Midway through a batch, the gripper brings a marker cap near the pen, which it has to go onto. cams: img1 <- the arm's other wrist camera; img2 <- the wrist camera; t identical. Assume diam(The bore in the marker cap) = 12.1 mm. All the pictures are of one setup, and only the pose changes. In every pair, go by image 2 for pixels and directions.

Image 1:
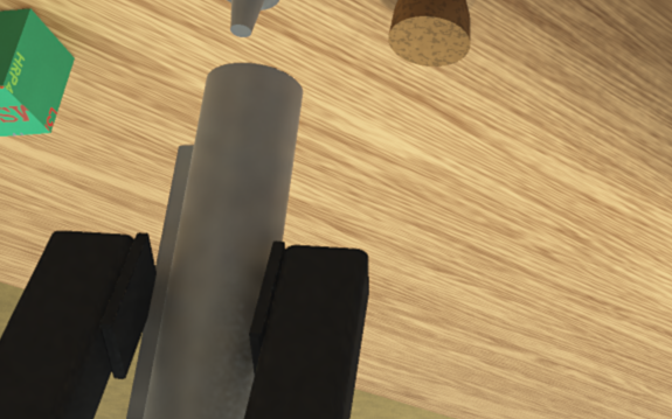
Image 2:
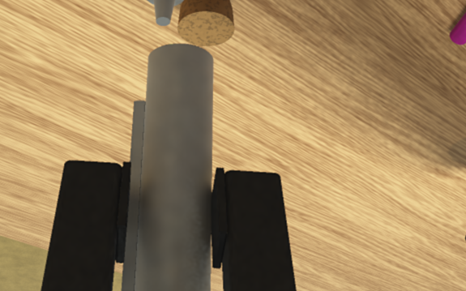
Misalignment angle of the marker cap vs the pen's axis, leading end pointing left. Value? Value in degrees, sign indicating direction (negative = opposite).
0

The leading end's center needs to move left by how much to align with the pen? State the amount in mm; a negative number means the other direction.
4

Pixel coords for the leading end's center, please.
[180, 59]

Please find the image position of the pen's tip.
[163, 21]

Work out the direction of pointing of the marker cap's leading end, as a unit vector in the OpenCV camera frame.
[0.03, -0.90, 0.44]

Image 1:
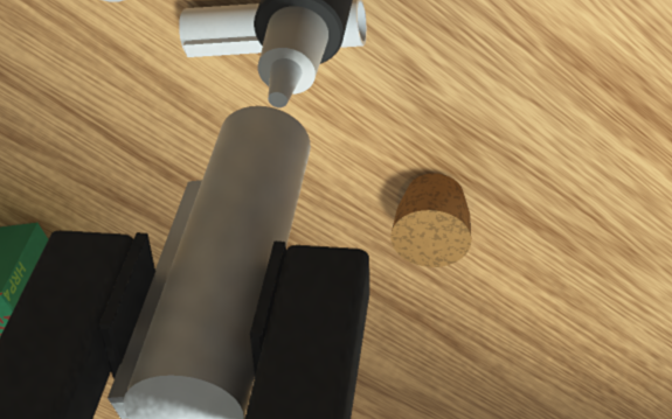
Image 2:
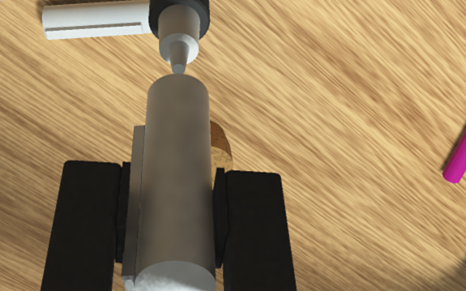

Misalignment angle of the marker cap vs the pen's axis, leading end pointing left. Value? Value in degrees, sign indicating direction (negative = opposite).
0

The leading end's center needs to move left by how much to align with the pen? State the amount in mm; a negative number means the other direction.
0

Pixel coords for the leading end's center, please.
[178, 97]

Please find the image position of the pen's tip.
[178, 69]

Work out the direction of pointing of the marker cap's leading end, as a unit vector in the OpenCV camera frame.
[0.00, -0.64, 0.77]

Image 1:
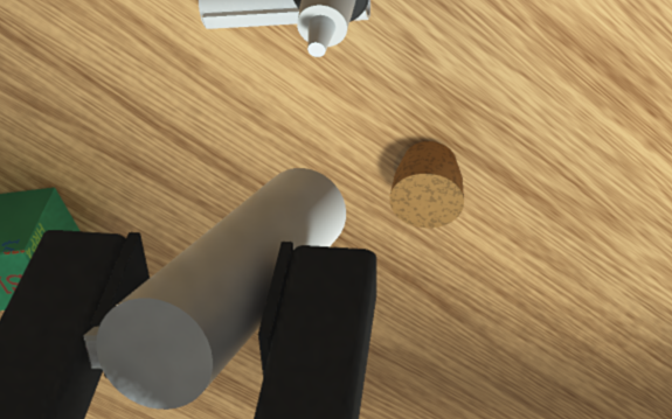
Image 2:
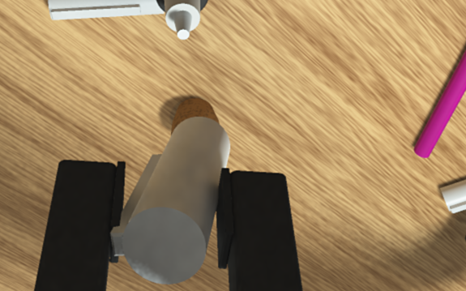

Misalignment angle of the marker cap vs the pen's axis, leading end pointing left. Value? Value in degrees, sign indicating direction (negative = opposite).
-8

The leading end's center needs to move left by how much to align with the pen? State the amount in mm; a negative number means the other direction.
3

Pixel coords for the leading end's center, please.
[200, 145]

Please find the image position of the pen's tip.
[183, 34]

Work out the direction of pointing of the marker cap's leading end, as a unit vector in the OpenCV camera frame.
[0.14, -0.27, 0.95]

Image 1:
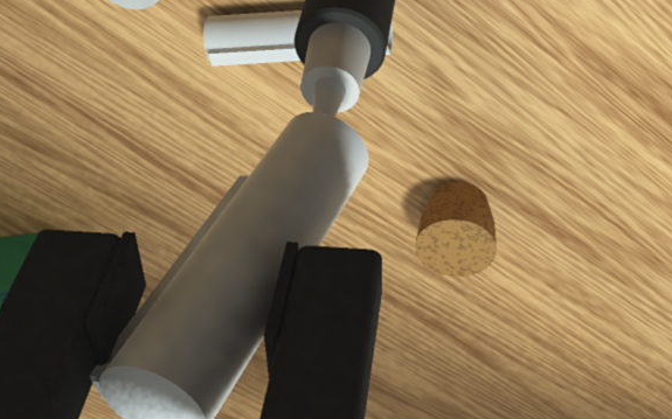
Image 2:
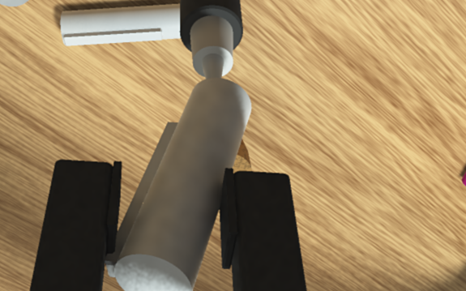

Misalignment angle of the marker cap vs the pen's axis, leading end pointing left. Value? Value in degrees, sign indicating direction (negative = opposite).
-15

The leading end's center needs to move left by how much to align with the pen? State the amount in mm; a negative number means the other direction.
2

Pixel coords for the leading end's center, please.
[221, 102]

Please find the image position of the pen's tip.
[213, 83]

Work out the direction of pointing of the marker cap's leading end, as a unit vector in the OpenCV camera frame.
[0.27, -0.61, 0.75]

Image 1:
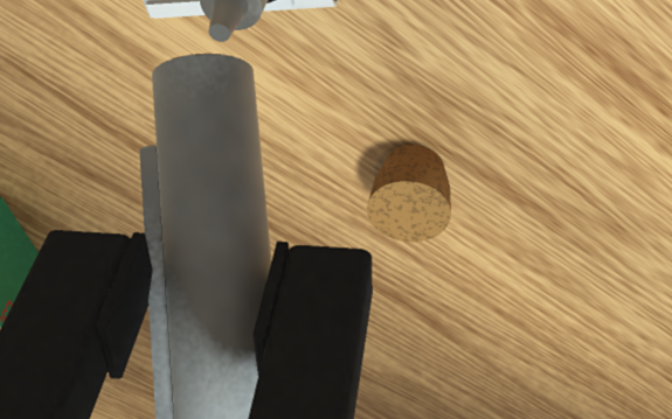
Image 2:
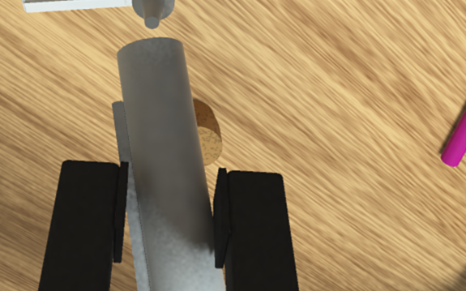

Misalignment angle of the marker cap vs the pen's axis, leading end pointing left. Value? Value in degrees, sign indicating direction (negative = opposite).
12

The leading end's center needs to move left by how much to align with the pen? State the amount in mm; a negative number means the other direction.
0

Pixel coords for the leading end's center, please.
[149, 49]

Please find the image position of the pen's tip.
[151, 22]

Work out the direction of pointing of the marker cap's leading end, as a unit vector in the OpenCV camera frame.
[-0.16, -0.95, 0.28]
